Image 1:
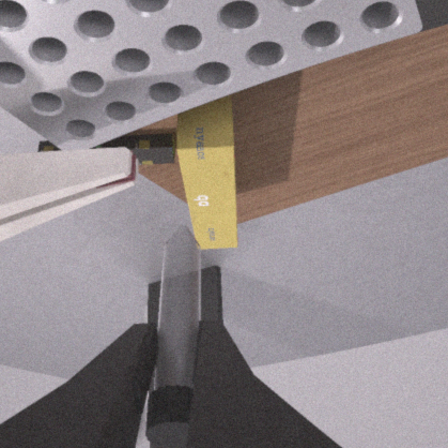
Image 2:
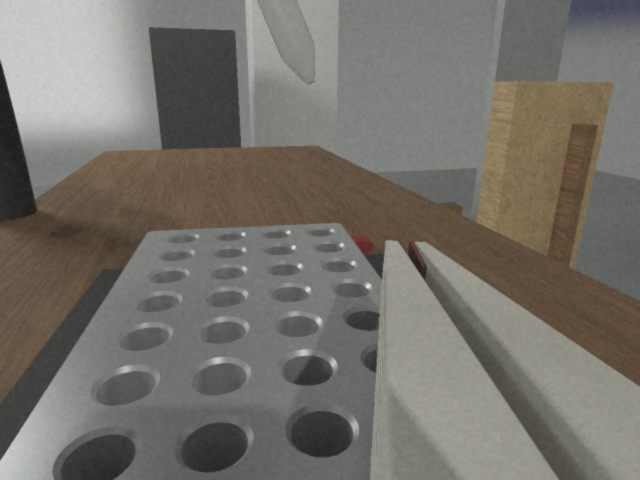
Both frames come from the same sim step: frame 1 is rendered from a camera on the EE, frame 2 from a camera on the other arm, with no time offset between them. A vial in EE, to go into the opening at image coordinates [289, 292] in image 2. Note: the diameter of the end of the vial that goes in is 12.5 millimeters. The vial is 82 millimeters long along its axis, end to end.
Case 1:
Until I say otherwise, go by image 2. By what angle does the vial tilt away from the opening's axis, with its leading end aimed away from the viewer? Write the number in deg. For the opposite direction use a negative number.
-9

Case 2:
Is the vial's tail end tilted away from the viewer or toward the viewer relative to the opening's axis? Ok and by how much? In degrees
Away, 9°

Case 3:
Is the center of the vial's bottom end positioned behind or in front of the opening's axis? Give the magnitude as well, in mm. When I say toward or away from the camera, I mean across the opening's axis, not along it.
In front, 3.5 mm

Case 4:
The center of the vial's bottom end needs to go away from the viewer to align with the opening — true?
Yes

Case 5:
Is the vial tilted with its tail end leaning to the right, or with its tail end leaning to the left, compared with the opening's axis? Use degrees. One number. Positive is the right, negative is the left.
-23

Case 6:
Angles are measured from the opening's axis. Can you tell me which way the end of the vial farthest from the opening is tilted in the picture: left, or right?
Left
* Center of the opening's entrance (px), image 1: (183, 40)
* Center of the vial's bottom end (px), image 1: (183, 228)
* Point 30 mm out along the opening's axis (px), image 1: (182, 93)
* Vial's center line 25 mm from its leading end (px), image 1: (181, 278)
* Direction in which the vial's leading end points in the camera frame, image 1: [-0.07, -0.63, 0.77]
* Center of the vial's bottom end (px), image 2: (311, 83)
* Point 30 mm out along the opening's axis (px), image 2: (288, 224)
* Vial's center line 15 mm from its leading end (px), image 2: (293, 41)
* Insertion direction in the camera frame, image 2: [-0.01, 0.95, 0.33]
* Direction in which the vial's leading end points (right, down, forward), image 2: [0.40, 0.90, 0.18]
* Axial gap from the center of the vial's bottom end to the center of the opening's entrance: 83.6 mm
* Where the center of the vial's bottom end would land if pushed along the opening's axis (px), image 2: (311, 295)
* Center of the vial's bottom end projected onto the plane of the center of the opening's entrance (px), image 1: (184, 55)
